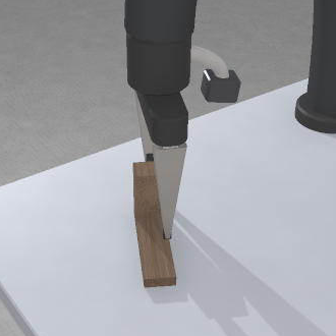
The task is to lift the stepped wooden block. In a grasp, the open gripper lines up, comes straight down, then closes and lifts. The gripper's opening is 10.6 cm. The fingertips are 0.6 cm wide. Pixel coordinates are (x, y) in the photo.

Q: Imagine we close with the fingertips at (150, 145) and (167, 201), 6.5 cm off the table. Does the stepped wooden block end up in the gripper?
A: Yes
